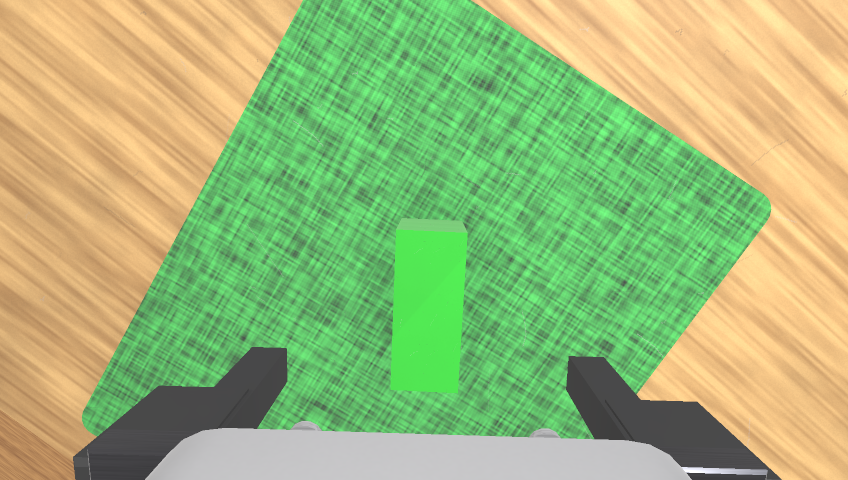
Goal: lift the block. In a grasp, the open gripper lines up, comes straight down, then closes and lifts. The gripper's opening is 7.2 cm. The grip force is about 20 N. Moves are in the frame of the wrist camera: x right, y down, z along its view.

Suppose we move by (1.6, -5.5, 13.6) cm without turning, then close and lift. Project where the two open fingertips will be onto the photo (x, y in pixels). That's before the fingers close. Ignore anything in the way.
(388, 197) and (521, 200)

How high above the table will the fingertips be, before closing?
1.0 cm

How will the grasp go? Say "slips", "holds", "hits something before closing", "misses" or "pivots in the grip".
misses

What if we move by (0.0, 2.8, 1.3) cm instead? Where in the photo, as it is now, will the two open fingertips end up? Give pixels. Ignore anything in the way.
(301, 447) and (552, 454)

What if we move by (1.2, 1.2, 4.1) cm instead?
(357, 367) and (566, 373)

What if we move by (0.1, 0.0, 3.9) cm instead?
(324, 333) and (535, 339)

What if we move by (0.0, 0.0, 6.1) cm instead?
(332, 322) and (518, 327)

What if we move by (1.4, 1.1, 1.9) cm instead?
(354, 382) and (595, 389)

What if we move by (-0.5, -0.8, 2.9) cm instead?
(298, 313) and (523, 319)

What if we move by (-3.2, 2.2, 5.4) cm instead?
(243, 385) and (437, 391)

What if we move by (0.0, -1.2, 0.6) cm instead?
(294, 312) and (559, 320)
